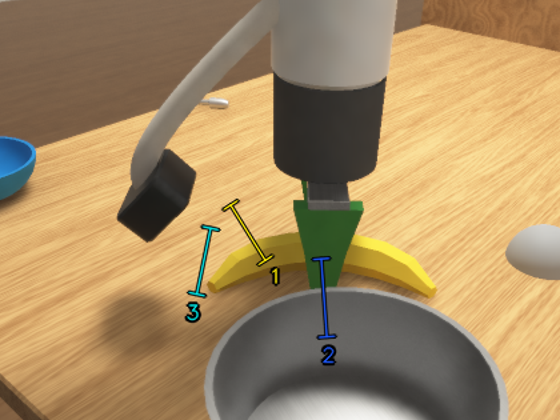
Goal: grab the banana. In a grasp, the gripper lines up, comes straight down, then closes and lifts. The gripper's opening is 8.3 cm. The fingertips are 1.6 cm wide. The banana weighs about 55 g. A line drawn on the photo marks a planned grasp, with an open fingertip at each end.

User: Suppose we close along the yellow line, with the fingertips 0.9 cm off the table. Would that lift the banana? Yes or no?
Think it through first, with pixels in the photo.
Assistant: Open fingertips: [230, 205] and [265, 260]
Way in: a finger hits the banana at [273, 242].
Answer: No
